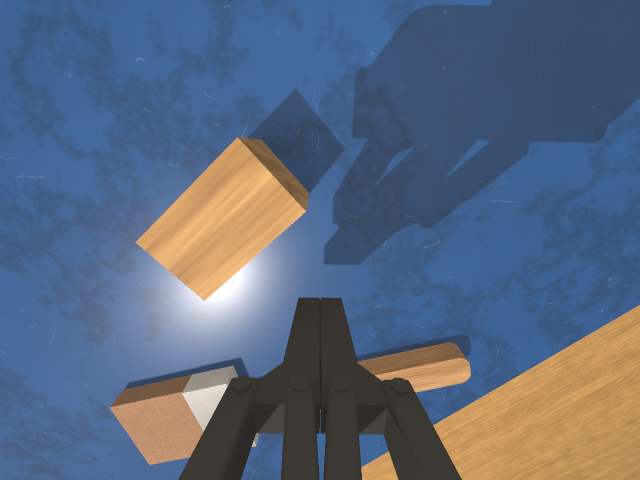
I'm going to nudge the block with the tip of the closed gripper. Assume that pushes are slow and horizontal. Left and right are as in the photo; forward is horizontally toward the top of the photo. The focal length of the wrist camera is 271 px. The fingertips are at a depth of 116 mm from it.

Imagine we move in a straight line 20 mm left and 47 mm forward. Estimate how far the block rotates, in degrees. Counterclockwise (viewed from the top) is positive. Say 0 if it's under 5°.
36
